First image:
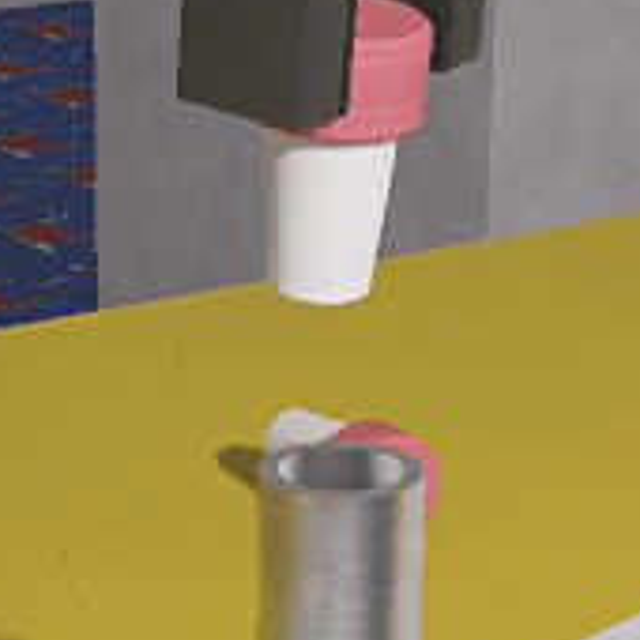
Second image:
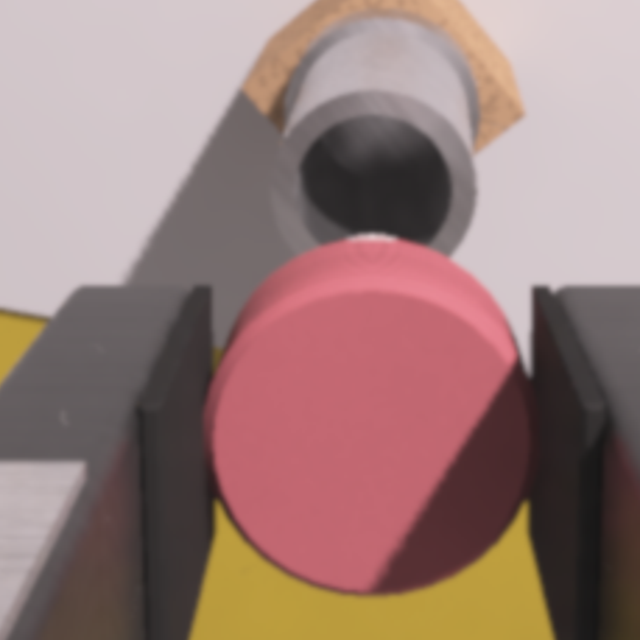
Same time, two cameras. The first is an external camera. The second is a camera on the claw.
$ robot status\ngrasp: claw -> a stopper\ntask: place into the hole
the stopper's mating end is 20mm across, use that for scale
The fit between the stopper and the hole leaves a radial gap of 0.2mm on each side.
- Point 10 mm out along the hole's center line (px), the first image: (343,409)
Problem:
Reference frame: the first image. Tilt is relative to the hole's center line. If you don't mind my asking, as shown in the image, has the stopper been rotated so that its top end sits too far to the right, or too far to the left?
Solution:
Its top end sits 3° too far to the right.
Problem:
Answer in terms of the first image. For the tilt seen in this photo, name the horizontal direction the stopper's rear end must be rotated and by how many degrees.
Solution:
Left, 3°
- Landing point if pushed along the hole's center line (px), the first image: (315,464)
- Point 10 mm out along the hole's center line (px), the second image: (371,213)
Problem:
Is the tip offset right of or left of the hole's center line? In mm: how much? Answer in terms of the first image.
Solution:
Left, 4.2 mm
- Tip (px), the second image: (371,305)
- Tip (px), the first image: (318,283)
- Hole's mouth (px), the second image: (373,191)
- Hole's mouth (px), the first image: (341,468)
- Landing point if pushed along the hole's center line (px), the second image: (379,225)
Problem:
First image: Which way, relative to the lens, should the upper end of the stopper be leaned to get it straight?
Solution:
Away from the lens
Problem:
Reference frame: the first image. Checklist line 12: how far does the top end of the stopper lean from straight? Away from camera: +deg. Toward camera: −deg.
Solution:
-4°
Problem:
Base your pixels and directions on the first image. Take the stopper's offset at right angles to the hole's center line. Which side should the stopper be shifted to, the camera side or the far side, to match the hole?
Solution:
The camera side, 1.8 mm.
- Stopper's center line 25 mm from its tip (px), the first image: (331,132)
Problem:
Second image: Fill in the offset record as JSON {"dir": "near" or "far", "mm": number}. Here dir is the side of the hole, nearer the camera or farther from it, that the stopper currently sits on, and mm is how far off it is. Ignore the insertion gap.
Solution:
{"dir": "far", "mm": 4.4}
